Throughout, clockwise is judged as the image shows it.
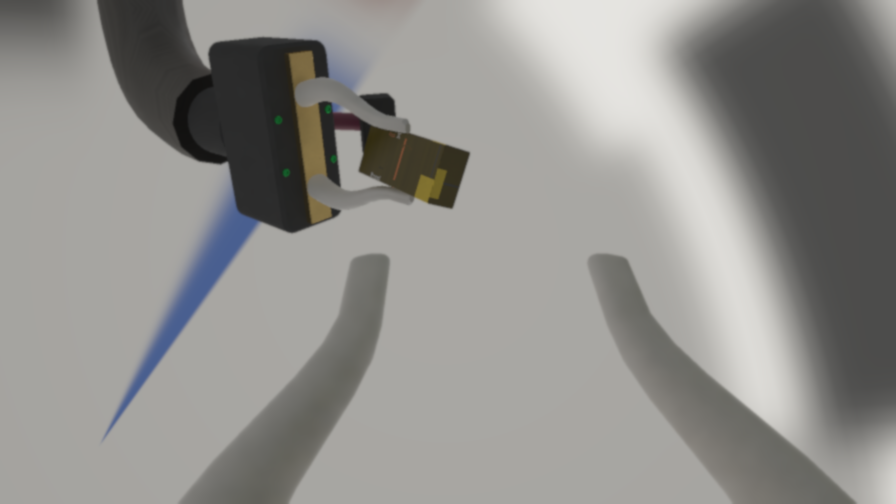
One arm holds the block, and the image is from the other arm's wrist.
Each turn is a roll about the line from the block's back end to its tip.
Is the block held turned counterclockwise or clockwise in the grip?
Clockwise
